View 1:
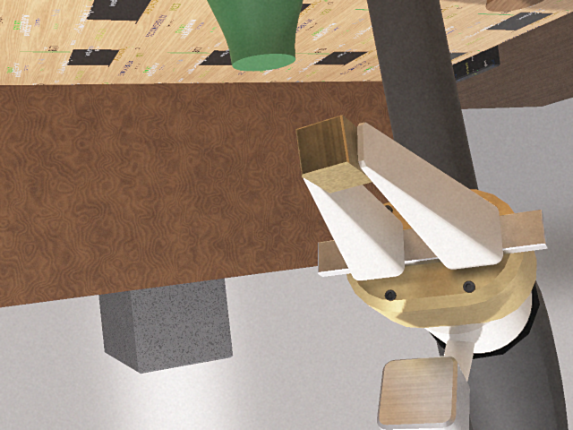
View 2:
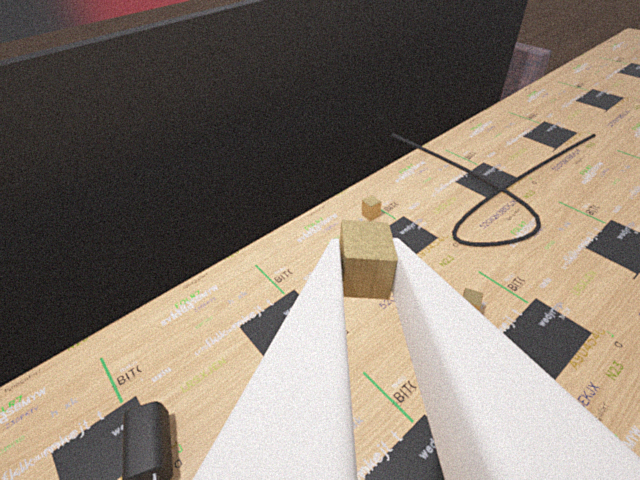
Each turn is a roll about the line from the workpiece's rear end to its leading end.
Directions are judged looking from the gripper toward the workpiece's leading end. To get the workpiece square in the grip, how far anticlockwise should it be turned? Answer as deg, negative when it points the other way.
4.6
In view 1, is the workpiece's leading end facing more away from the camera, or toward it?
toward
